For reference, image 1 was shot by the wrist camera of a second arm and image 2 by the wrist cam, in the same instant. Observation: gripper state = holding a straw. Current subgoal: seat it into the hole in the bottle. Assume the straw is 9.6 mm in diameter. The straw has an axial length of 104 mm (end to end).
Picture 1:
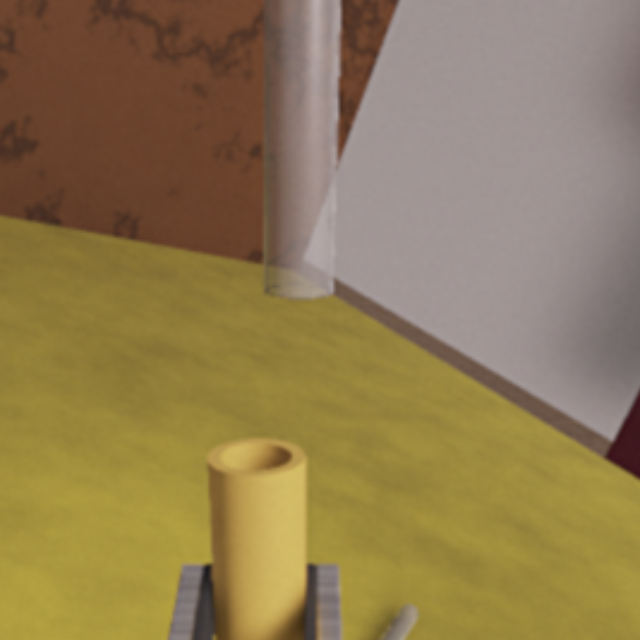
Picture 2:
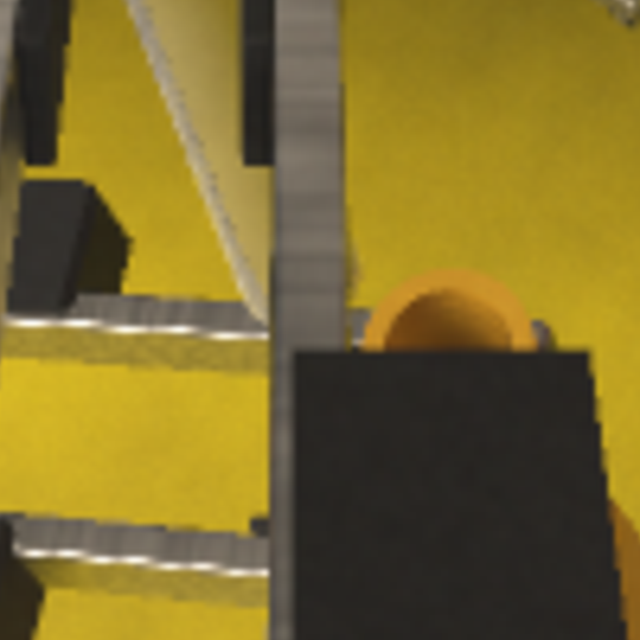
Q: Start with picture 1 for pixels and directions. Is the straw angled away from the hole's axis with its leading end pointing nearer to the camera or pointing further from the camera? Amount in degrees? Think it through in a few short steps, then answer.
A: If it were straight, the straw would be seen about 77° from end-on
It's seen about 79° from end-on
Its back end leans 79 - 77 = 2° further from the camera, so its leading end points nearer to the camera
Final answer: Nearer, 2°
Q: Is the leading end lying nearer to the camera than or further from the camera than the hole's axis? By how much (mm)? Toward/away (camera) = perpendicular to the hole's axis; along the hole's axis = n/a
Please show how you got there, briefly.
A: Picture 1: leading end at (297, 291), hole at (256, 456)
Picture 2: leading end at (300, 273), hole at (447, 350)
Let g be the gap along the axis, d the offset away from picture 1's camera, and s the offset to the right in picture 1
s ≈ 6.4 mm
In picture 1 it looks 22.6 mm out along the axis: 0.93 g + 0.38 d - 0.01 s = 22.6
In picture 2 it looks -9.0 mm across the axis (right is positive): 0.91 d - 0.41 s = -9.0
Solving: g = 27.2 mm, d = -7.0 mm
Final answer: Nearer, 7.0 mm
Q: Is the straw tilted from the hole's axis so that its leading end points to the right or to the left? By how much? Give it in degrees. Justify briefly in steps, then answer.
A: Leading end at (297, 291)
30 mm back along its center line: (301, 53)
If it were straight, that would be at (296, 53)
The difference has a component of 4.6 px to the right
At about 7.94 px/mm, that's 4.6 / 7.94 = 0.6 mm
Its back end leans asin(0.6 / 30) = 1° that way, so its leading end points to the left
Final answer: Left, 1°
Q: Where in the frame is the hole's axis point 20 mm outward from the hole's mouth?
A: (253, 329)
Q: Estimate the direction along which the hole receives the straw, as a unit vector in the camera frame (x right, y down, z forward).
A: [0.00, 0.91, 0.40]
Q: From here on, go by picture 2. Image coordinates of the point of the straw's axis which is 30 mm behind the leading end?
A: (235, 89)
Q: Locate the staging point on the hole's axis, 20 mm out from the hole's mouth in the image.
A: (413, 245)
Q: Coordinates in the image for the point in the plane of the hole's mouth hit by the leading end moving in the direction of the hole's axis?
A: (356, 416)
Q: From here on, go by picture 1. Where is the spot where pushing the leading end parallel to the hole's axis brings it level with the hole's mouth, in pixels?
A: (298, 473)
